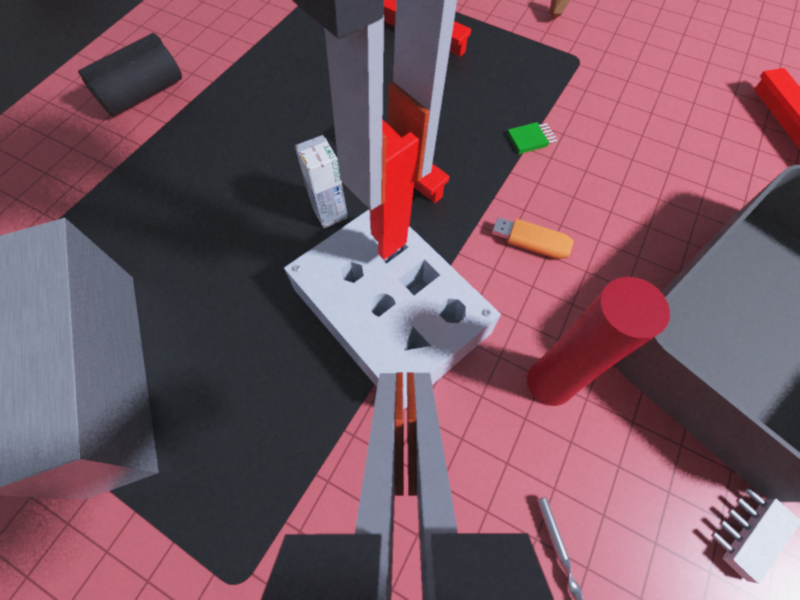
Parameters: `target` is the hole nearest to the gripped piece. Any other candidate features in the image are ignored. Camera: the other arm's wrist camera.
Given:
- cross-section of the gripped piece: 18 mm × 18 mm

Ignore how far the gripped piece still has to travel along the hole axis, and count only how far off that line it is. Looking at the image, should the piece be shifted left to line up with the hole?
No

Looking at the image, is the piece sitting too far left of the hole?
Yes

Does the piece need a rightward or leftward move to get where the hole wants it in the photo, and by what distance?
Rightward, 1 mm

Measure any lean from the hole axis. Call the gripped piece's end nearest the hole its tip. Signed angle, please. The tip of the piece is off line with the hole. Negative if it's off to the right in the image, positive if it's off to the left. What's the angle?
2°

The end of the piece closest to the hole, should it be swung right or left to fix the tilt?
It should be swung right.

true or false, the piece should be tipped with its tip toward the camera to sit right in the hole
true

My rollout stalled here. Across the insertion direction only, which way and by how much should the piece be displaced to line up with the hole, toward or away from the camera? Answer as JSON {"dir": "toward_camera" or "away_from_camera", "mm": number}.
{"dir": "away_from_camera", "mm": 3}

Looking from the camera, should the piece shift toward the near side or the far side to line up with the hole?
Far side
